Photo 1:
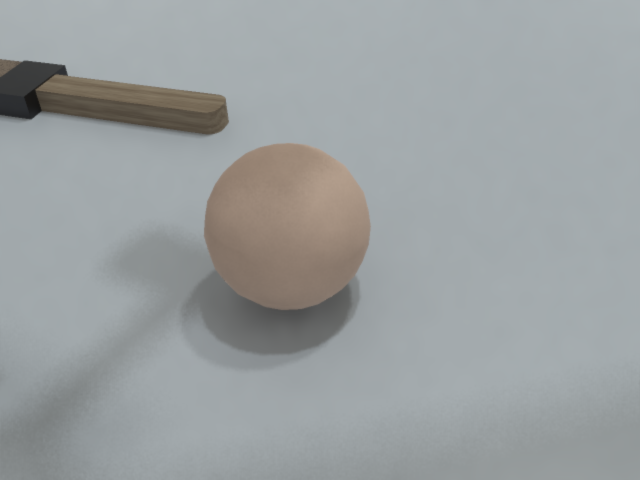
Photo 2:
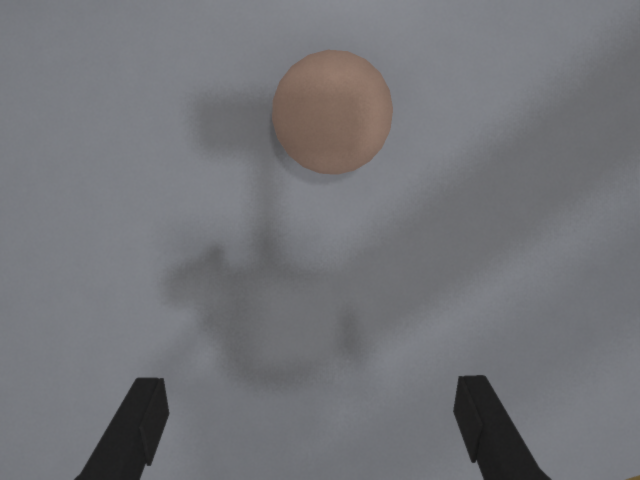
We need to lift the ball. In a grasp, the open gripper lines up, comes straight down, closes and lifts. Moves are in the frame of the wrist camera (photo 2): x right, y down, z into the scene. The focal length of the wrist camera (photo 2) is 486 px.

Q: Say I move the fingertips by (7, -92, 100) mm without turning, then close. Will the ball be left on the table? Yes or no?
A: No
